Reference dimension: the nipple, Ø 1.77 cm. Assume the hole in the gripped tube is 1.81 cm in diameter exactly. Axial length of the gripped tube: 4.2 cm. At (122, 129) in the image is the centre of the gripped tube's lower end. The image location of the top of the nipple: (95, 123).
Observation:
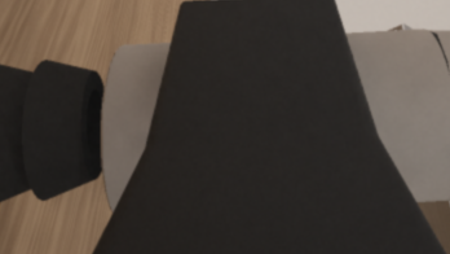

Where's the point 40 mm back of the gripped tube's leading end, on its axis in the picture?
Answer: (416, 112)
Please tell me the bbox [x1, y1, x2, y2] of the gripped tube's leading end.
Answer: [100, 45, 140, 220]
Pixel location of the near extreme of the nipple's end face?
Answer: (81, 124)
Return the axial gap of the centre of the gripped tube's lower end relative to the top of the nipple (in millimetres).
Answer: 3.0 mm
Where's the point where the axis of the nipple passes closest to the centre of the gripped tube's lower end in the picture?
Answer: (119, 121)
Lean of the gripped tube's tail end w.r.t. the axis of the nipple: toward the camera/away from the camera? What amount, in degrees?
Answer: toward, 1.5°
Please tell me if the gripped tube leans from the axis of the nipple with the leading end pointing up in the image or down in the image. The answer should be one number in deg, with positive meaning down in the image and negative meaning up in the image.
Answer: -1.6
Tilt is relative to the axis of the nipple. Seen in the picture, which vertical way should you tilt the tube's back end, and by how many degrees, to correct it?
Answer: Up, 1.6°
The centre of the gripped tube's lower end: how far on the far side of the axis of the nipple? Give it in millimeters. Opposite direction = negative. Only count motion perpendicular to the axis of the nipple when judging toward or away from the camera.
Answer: 2.4
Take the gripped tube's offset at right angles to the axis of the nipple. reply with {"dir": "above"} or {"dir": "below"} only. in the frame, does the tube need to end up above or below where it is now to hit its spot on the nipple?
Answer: {"dir": "above"}
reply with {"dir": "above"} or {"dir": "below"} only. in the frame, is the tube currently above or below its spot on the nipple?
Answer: {"dir": "below"}
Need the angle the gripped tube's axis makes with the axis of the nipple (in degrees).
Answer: 2.2°
